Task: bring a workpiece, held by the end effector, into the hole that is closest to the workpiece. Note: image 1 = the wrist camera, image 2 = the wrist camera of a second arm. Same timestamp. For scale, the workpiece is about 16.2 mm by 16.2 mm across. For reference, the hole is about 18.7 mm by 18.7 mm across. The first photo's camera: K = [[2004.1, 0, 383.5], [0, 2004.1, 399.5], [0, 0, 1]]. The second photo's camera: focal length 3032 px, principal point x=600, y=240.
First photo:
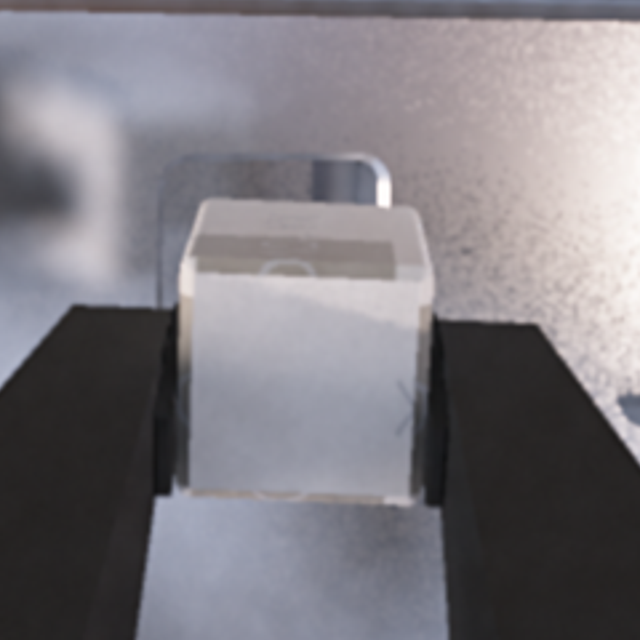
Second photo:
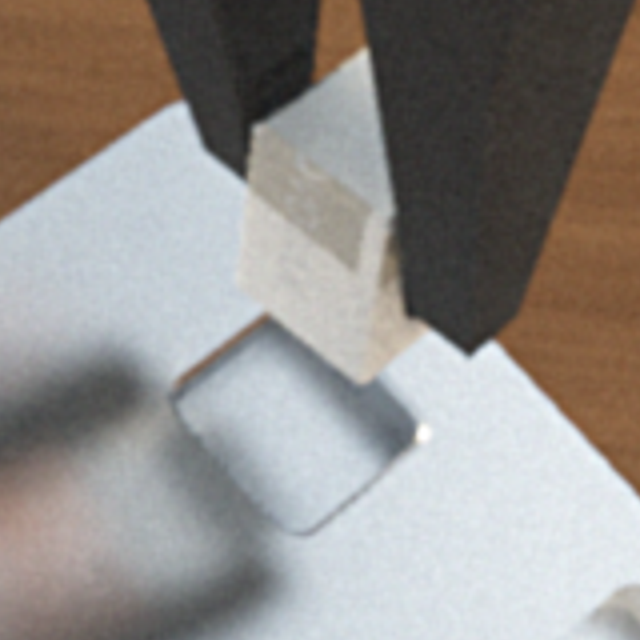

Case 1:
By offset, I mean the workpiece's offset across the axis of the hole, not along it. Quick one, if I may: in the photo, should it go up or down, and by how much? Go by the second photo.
Down, 3.2 mm
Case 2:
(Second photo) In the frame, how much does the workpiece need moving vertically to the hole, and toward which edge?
3.2 mm, toward the bottom edge
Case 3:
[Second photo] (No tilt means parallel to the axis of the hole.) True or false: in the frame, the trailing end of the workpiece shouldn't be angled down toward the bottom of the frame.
False
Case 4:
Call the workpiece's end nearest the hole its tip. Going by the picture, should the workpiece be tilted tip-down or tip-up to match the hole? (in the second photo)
tip-up
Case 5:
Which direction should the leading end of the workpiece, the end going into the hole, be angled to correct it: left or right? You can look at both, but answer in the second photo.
left
